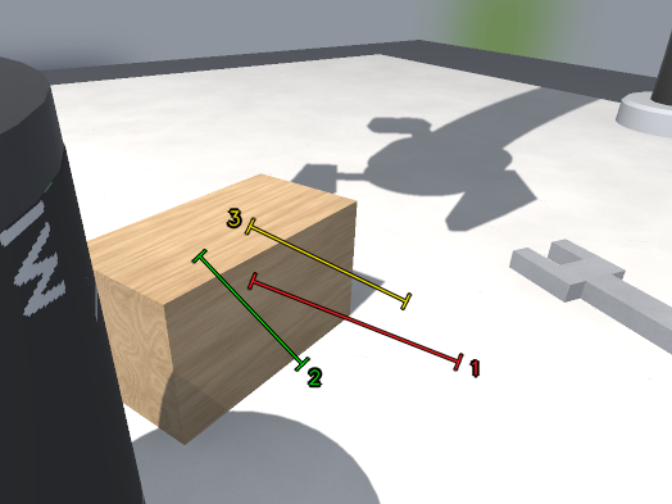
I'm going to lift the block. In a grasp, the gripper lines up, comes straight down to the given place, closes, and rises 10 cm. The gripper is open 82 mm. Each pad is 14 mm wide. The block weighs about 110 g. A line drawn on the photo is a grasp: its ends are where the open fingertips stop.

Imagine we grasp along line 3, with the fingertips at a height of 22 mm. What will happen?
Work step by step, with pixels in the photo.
Open fingertips: [250, 226] and [406, 301]
Way in: clear.
The fingers overlap it by 26 mm from their tips.
Width at the pads: 44 mm
Once gripped, the pads press on it head-on.
Weight: about 110 g
Center of mass: [228, 289], 41 mm horizontally from the middle of where it's gripped
The pads can hold that.
Answer: It's held firmly, and lifts cleanly.
